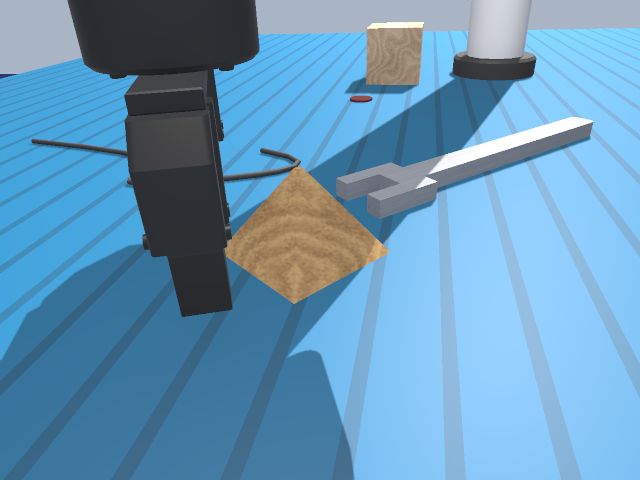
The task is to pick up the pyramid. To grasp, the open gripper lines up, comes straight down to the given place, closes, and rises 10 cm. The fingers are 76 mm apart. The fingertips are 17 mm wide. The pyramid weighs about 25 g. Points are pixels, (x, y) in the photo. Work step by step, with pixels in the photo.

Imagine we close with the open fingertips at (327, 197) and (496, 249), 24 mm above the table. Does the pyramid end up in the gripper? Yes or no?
Way in: a finger hits the pyramid at (300, 170).
Answer: No
